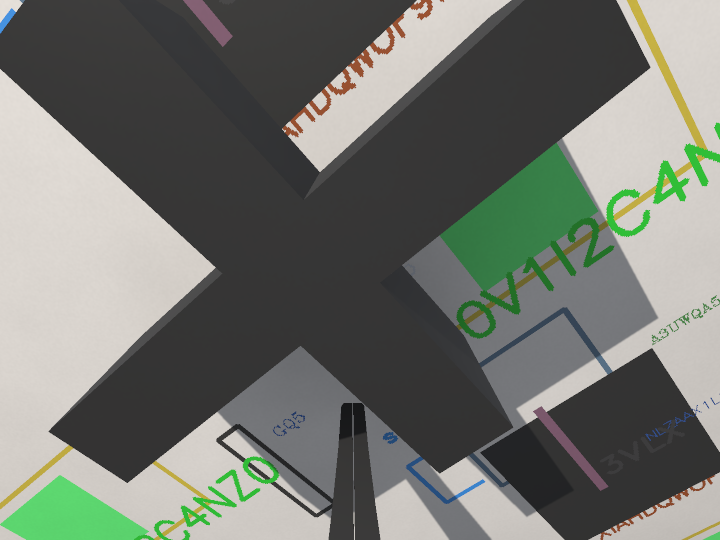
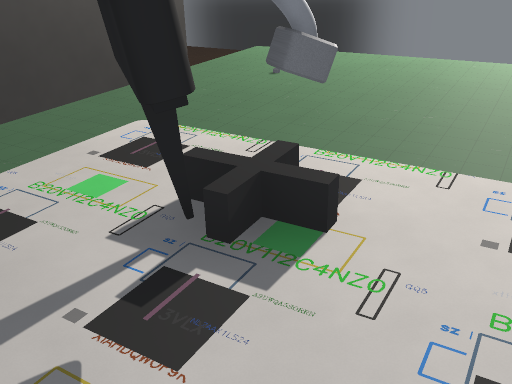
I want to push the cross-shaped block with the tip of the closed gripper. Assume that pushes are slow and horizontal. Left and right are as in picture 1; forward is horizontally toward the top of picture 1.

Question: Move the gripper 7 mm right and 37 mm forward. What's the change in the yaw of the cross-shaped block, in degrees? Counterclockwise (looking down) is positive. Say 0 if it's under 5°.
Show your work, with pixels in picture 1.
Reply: The push goes from [352, 408] to [384, 275].
In picture 1, it goes mostly up.
The center of mass is at [311, 246]. Projected to the push's height, it's at [315, 232].
The push's line passes right of the center of mass.
Pushing up, right of the center of mass, turns it counterclockwise.
Answer: 17
